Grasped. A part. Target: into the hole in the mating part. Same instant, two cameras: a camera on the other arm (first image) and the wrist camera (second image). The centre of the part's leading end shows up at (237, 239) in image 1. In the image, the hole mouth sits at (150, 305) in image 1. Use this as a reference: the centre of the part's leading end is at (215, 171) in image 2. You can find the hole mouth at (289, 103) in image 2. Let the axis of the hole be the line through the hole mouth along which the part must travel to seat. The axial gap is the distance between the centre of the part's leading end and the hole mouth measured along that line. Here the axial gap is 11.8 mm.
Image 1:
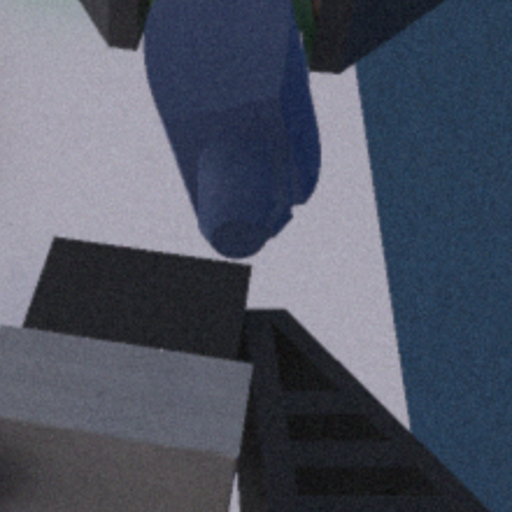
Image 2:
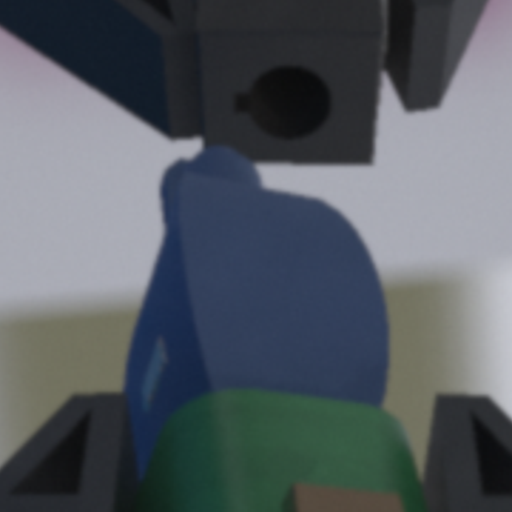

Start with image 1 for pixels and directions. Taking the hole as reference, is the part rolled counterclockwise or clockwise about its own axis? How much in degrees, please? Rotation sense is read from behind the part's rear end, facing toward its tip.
Clockwise, 18.7 degrees
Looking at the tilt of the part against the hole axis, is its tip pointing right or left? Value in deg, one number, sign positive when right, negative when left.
7.9
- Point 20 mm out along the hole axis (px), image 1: (181, 183)
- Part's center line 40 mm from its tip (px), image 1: (235, 35)
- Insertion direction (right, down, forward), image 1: [-0.20, 0.77, -0.61]
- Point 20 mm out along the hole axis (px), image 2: (289, 223)
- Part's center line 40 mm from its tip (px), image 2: (263, 465)
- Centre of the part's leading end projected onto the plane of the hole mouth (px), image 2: (219, 103)
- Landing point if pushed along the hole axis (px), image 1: (223, 316)
